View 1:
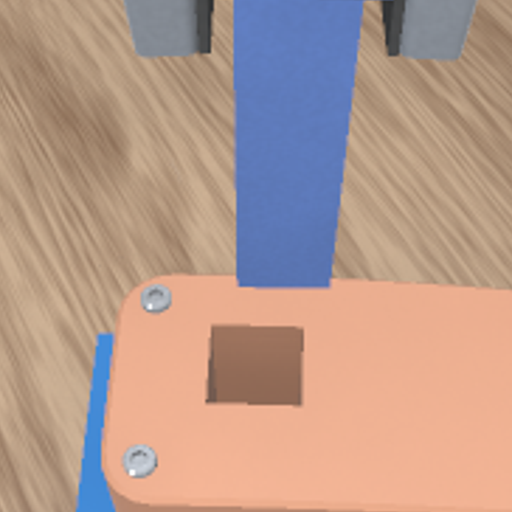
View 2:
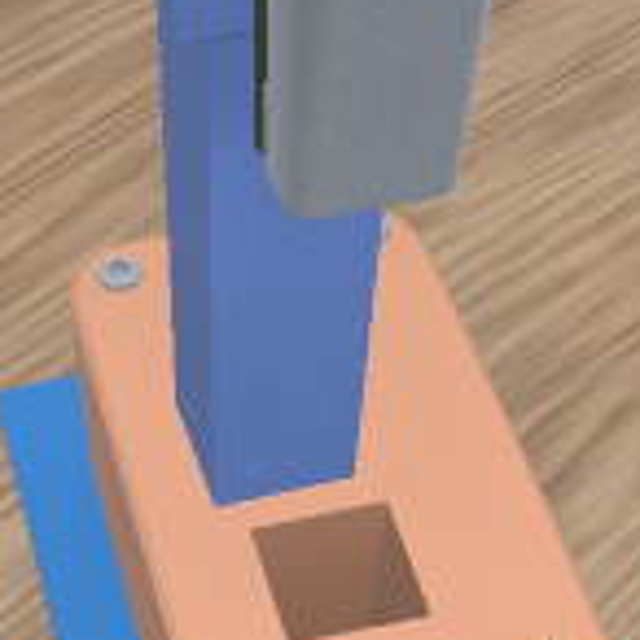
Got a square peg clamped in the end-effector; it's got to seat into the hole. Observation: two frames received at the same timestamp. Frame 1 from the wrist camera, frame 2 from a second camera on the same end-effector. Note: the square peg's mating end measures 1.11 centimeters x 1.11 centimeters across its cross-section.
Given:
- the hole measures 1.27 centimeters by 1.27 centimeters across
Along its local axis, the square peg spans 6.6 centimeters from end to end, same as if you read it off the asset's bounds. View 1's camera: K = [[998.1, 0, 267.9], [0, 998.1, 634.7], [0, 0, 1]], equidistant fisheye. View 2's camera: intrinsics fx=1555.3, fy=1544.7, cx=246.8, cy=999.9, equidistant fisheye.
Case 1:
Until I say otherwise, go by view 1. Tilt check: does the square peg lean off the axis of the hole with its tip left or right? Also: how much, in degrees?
left, 1°
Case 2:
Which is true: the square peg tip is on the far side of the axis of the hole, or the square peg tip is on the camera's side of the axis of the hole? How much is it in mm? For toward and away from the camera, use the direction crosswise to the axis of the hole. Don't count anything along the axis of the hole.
far side, 6 mm
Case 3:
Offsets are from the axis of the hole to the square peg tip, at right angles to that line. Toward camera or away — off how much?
6 mm away from the camera.
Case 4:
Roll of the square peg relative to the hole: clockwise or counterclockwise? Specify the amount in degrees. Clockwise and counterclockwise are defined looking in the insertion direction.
counterclockwise, 2°
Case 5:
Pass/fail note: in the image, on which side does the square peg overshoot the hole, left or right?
Right
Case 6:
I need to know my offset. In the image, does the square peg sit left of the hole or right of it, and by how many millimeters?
Right of it, 3 mm
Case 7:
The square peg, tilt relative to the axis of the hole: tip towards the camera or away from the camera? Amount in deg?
0°
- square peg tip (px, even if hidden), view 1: (283, 255)
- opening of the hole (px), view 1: (255, 364)
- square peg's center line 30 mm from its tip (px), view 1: (291, 77)
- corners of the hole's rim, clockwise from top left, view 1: (211, 324), (303, 327), (302, 406), (205, 403)
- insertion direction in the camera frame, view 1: [-0.01, 0.29, 0.96]
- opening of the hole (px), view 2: (339, 571)
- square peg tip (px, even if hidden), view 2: (263, 444)
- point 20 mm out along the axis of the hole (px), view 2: (353, 428)
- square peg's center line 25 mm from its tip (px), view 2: (269, 214)
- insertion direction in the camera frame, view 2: [0.00, 0.31, 0.95]
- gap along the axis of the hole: 16 mm
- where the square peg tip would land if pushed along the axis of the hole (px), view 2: (261, 556)
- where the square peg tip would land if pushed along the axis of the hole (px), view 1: (280, 327)
